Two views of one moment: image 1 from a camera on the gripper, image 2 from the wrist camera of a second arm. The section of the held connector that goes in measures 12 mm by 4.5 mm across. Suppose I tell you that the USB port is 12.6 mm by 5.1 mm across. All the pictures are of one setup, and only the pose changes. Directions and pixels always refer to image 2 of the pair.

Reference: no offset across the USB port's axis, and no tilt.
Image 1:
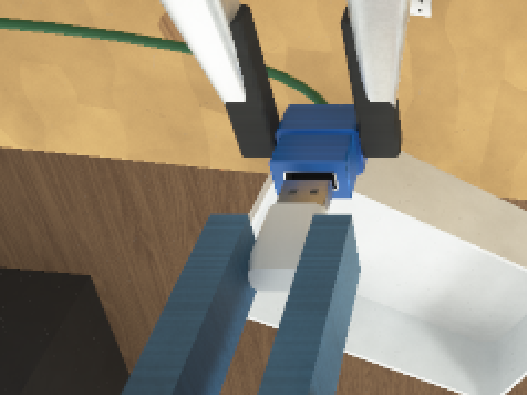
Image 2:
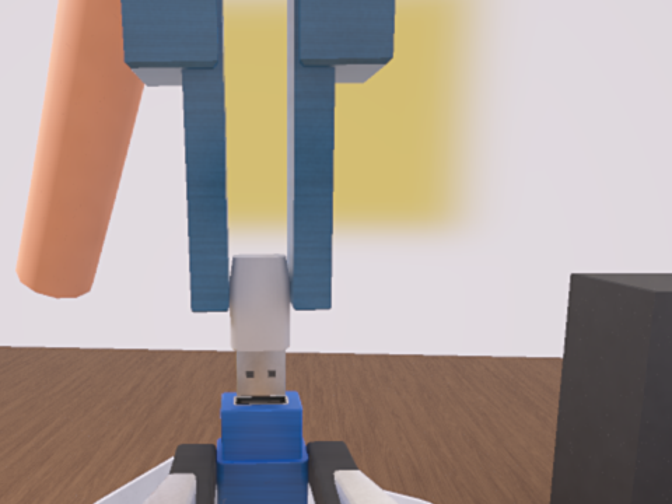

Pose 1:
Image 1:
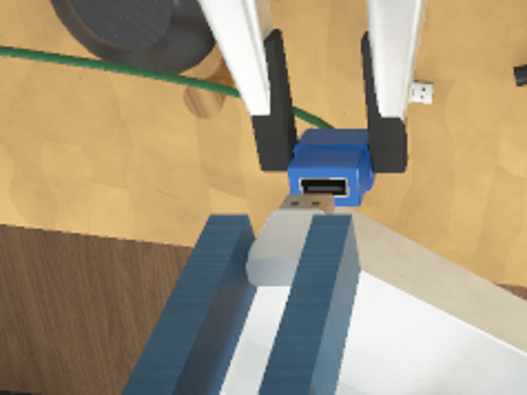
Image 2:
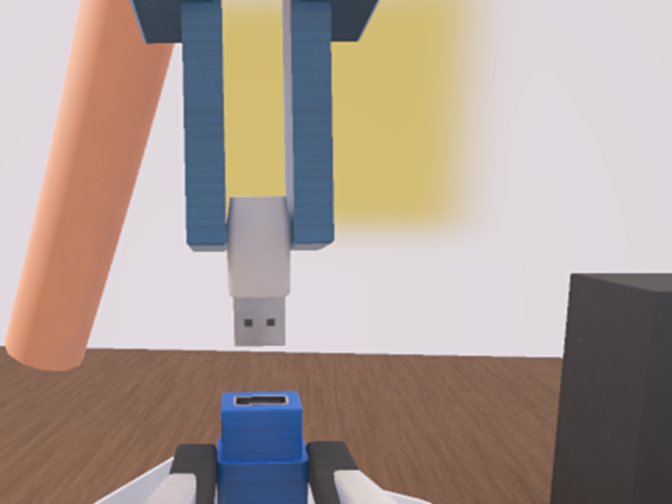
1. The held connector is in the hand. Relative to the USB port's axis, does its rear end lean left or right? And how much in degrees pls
0.0°

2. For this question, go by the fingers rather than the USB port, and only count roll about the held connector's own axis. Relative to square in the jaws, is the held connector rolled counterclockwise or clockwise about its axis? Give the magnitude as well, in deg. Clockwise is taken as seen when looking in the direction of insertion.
0.0°

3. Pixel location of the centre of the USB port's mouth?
[260, 400]

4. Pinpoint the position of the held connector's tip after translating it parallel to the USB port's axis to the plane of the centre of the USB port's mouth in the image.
[260, 405]
